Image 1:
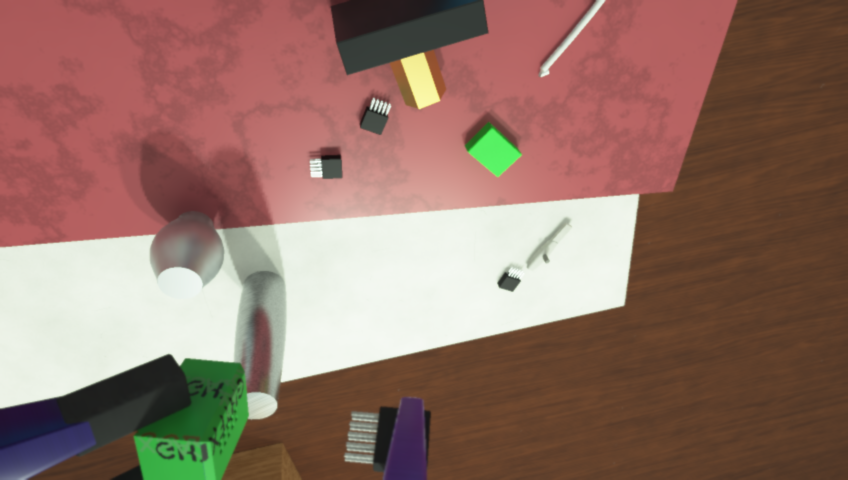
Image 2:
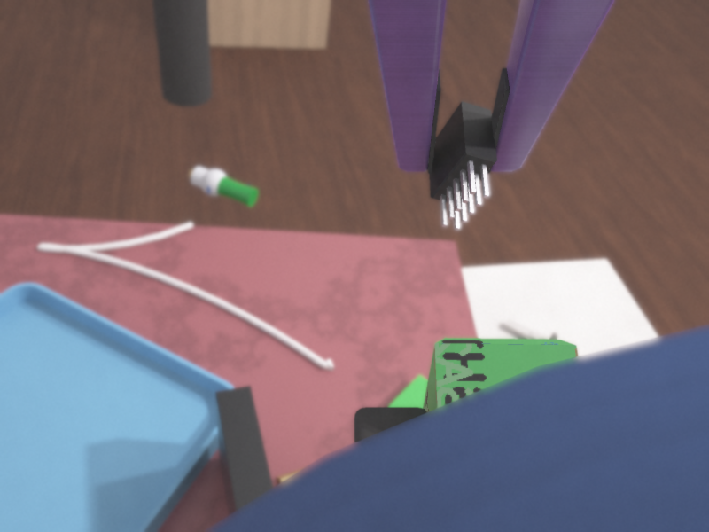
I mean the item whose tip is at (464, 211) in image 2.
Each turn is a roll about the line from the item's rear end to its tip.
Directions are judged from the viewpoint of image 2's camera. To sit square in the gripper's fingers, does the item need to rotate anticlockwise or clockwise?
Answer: Anticlockwise

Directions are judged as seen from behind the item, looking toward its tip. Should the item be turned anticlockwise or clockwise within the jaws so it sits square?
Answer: Clockwise
